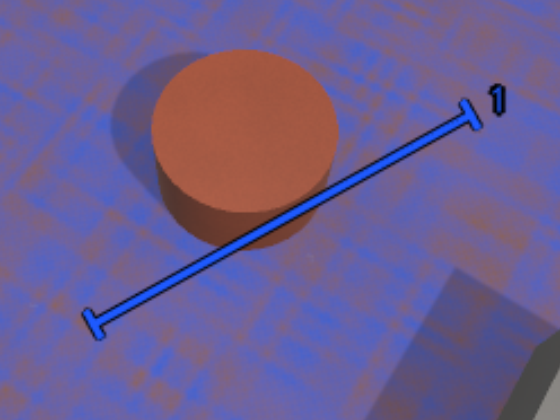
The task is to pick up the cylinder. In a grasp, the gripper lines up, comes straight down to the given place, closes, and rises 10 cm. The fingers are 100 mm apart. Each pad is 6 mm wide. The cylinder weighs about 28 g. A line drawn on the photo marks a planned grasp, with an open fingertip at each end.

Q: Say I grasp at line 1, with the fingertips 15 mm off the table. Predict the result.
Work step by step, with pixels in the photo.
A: Open fingertips: (93, 324) and (470, 114)
Way in: clear.
The fingers overlap it by 8 mm from their tips.
They meet a corner or a slope.
That's too steep for friction to hold.
Answer: It slips out as the fingers close.
